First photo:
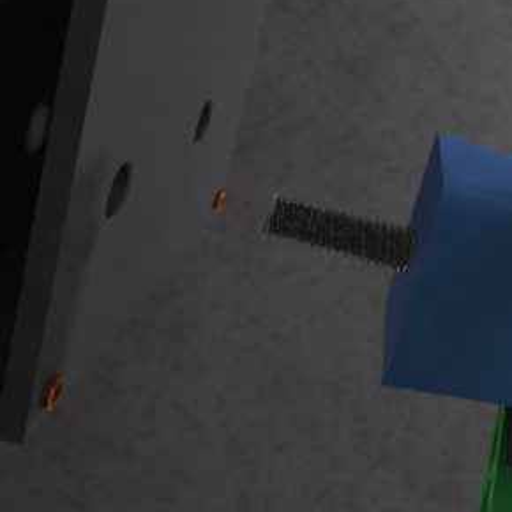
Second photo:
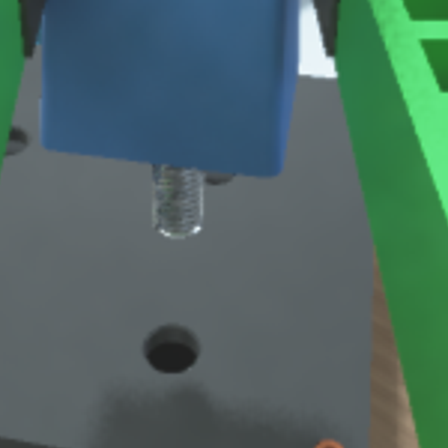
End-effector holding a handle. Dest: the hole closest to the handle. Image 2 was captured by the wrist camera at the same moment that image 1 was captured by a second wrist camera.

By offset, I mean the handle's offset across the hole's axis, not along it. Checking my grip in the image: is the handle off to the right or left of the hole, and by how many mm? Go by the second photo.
Right, 1.0 mm

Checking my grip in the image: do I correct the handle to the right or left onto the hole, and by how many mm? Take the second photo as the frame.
Left, 1.0 mm

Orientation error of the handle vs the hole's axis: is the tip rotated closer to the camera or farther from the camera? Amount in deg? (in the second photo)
Closer, 5°

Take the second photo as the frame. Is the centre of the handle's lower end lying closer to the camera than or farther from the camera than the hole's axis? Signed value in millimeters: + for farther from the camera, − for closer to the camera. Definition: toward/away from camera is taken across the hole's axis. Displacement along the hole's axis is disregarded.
6.8
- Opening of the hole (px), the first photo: [119, 192]
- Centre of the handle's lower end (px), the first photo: [268, 215]
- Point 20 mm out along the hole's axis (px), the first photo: [256, 231]
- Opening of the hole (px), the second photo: [171, 348]
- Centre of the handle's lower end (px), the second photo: [177, 222]
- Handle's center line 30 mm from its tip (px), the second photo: [180, 54]
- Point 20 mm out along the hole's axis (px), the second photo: [171, 256]
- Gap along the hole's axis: 20.2 mm
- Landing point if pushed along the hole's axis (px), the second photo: [177, 313]
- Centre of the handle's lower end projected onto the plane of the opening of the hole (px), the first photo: [136, 176]

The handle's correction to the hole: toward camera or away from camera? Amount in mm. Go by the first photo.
Toward camera, 6.2 mm.

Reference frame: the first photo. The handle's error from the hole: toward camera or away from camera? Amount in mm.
Away from camera, 6.2 mm.

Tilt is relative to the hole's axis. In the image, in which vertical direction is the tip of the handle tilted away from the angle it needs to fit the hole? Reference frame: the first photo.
Down

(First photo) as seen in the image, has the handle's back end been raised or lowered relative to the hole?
it's been raised.

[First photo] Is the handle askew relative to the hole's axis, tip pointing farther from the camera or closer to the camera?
Closer

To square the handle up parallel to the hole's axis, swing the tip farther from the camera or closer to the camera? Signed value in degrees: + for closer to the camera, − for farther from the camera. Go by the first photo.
-4
